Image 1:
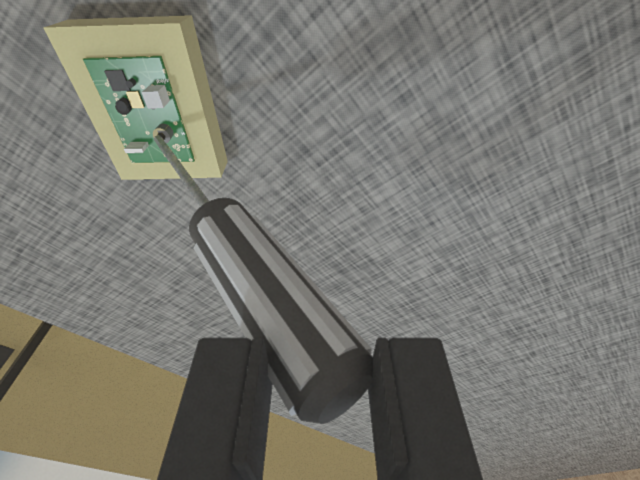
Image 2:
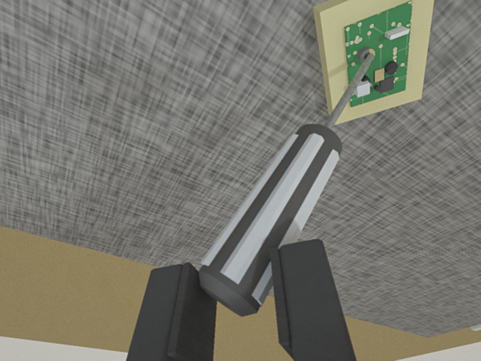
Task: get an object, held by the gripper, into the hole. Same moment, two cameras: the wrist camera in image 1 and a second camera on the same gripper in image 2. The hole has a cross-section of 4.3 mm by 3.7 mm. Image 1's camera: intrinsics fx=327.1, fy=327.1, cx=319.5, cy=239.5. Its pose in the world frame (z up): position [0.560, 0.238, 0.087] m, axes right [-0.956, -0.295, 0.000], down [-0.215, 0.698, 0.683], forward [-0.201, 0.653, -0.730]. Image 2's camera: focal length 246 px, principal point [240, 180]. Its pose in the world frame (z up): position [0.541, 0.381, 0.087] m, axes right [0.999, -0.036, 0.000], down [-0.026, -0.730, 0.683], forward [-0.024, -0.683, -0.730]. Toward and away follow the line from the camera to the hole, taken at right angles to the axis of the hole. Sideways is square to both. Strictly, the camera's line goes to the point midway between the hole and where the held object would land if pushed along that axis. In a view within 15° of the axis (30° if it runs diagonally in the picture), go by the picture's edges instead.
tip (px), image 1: [157, 138]
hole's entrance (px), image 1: [161, 136]
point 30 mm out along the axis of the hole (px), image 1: [137, 167]
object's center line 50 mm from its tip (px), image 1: [190, 184]
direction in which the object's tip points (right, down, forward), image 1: [-0.57, -0.56, 0.60]
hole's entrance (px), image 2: [367, 56]
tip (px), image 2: [371, 56]
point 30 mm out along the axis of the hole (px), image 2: [390, 75]
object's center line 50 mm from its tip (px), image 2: [341, 104]
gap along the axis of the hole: 2.1 mm
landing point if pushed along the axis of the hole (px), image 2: [369, 55]
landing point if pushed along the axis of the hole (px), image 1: [159, 136]
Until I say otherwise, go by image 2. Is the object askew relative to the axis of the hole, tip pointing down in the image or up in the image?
up
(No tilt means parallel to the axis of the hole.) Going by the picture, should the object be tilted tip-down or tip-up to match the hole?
tip-down
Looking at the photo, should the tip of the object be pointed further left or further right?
It should be pointed further left.
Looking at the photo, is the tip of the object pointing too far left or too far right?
It's pointing too far right.
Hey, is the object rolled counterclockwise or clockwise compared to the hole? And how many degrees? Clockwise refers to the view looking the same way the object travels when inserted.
Can't tell exactly from this view: somewhere between 26° clockwise and 5° counterclockwise. A closer look or another angle would help.
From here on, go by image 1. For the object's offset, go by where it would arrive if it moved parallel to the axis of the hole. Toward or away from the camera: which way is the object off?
Away from the camera
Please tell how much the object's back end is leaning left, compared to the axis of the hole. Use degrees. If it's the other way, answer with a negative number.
-22
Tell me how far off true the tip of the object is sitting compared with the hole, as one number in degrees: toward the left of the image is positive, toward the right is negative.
22°
